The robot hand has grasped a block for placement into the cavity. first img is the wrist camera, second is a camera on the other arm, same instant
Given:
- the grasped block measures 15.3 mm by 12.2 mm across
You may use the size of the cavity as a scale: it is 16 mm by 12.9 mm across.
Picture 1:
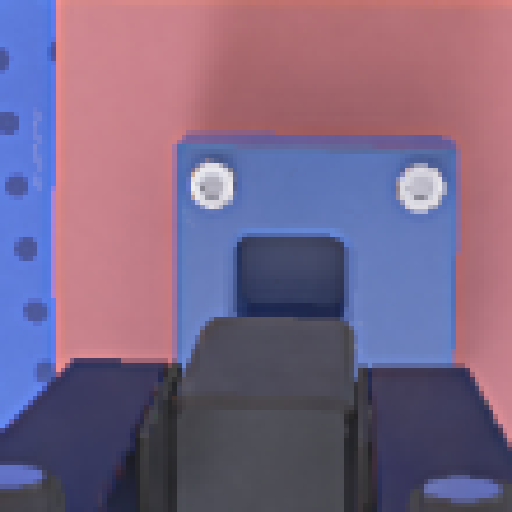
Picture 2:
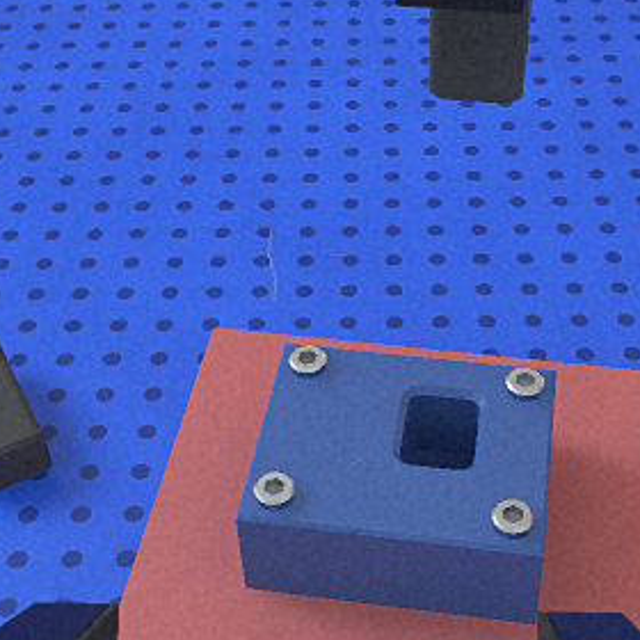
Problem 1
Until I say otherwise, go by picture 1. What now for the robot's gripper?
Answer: Shift the block 1.4 mm left and 3.7 mm down in the image. Then guide it straight in.
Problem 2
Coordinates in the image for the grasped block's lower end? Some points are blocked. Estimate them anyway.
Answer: (278, 375)
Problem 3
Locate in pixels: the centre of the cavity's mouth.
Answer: (290, 281)
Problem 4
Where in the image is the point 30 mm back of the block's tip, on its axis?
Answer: (263, 457)
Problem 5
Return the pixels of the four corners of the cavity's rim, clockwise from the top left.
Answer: (234, 235), (346, 237), (345, 326), (234, 323)
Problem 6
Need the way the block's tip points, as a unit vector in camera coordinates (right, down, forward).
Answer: [0.02, 0.03, 1.00]
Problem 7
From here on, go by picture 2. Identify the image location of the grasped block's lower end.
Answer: (479, 72)
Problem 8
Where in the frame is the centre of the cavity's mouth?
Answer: (440, 426)
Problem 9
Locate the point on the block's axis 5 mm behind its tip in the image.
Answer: (480, 40)
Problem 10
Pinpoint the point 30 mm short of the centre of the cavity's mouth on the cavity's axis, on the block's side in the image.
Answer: (444, 304)
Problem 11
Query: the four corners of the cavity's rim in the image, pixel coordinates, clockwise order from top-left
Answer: (409, 388), (481, 396), (473, 467), (397, 458)
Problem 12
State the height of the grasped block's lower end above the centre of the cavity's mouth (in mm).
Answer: 75.2 mm
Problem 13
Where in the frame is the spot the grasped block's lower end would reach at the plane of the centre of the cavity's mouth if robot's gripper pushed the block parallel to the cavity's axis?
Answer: (461, 435)
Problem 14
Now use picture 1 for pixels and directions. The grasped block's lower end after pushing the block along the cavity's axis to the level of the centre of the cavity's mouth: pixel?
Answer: (300, 255)
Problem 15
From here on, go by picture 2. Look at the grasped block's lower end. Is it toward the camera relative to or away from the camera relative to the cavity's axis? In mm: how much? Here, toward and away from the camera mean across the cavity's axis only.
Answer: Toward, 1.6 mm
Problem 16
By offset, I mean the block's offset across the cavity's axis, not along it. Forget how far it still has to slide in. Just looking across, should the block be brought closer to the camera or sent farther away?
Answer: farther away
